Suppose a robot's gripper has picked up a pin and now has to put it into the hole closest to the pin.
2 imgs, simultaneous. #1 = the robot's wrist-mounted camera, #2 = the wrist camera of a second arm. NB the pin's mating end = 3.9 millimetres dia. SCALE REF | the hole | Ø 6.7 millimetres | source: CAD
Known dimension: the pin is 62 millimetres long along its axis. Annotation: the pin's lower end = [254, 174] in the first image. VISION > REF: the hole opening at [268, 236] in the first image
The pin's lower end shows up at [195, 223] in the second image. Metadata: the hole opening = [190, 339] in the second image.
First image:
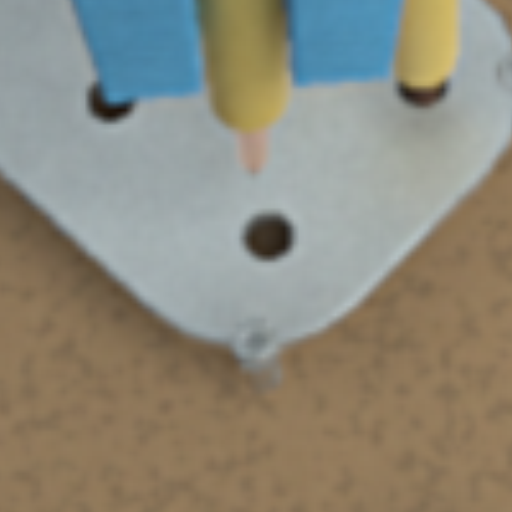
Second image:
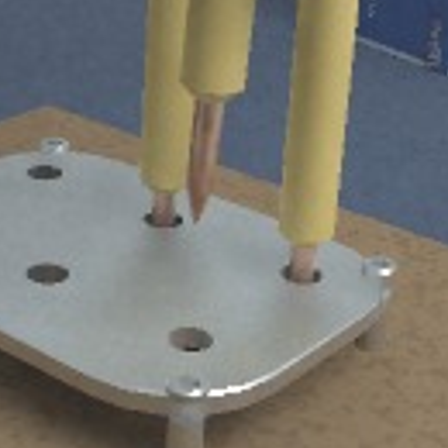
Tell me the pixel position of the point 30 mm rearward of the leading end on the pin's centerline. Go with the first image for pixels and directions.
[244, 52]
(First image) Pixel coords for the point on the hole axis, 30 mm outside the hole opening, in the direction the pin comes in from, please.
[247, 135]
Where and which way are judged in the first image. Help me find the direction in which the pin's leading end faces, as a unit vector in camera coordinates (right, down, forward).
[0.03, 0.29, 0.96]
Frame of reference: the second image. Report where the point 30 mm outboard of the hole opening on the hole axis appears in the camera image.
[202, 142]
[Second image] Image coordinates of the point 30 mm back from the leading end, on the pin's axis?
[220, 13]
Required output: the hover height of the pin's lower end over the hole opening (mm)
17.7 mm
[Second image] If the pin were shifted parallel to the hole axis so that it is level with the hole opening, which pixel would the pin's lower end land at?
[188, 336]
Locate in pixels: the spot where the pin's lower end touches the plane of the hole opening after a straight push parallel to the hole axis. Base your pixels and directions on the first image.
[266, 231]
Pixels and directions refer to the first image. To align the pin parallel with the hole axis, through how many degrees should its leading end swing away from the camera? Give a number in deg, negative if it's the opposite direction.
0
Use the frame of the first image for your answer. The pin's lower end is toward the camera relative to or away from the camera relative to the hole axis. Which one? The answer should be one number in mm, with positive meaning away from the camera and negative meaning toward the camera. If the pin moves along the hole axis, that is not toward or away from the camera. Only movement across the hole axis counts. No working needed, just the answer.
0.7
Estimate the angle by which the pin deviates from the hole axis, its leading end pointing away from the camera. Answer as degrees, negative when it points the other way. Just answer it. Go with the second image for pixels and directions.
-1
